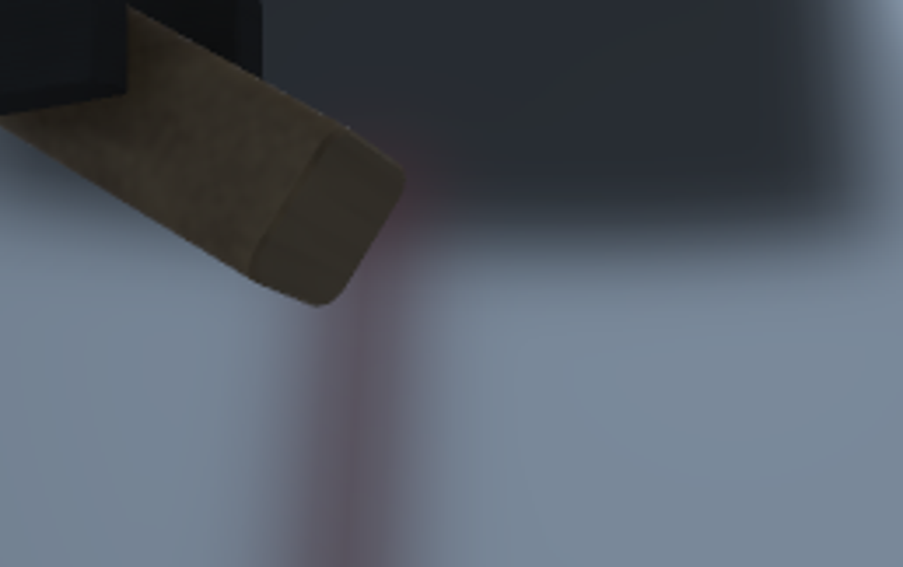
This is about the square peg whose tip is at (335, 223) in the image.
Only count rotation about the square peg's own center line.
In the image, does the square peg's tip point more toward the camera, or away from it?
toward
